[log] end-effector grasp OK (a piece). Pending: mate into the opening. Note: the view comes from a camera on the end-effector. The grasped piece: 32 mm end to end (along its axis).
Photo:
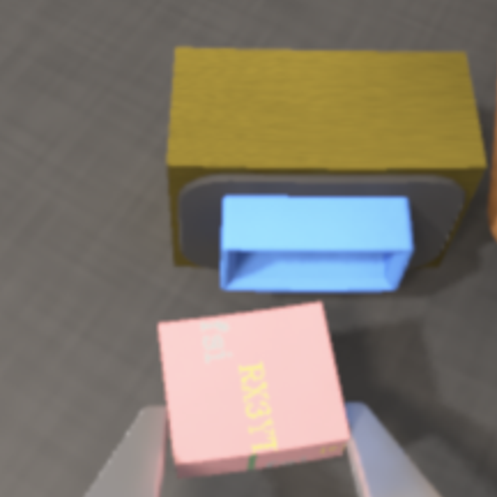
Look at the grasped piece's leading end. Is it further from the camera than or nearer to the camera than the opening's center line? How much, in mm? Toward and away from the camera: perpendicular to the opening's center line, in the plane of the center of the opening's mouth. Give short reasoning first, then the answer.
Leading end at (239, 326), opening at (314, 271)
Gap along the axis ≈ 18.2 mm
Pushed straight in, it lands at (241, 255)
Its miss has a component of 17.2 px nearer to the camera
Scale that way ≈ 1.77 px/mm
Offset = 17.2 / 1.77 = 9.7 mm
=> 9.7 mm nearer

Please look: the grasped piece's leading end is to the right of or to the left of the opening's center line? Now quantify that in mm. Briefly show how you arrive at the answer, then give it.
Leading end at (239, 326), opening at (314, 271)
Gap along the axis ≈ 18.2 mm
Pushed straight in, it lands at (241, 255)
Its miss has a component of 72.8 px to the left
Scale that way ≈ 4.2 px/mm
Offset = 72.8 / 4.2 = 17.3 mm
=> 17.3 mm left

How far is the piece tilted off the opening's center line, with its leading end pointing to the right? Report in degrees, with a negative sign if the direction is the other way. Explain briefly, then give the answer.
Leading end at (239, 326)
30 mm back along its center line: (260, 451)
If it were straight, that would be at (236, 453)
The difference has a component of 24.0 px to the right
At about 4.79 px/mm, that's 24.0 / 4.79 = 5.0 mm
Its rear end leans asin(5.0 / 30) = 10° that way, so its leading end points to the left
=> -10

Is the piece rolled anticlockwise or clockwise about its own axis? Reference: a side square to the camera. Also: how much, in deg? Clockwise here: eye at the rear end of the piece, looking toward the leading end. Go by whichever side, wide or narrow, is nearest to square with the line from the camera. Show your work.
Across its leading end, its midline runs from (160, 335) to (317, 315)
Square to the camera, that would run from (160, 338) to (317, 312)
So it's rolled about 5° clockwise
=> 5° clockwise
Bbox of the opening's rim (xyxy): [234, 254, 397, 285]
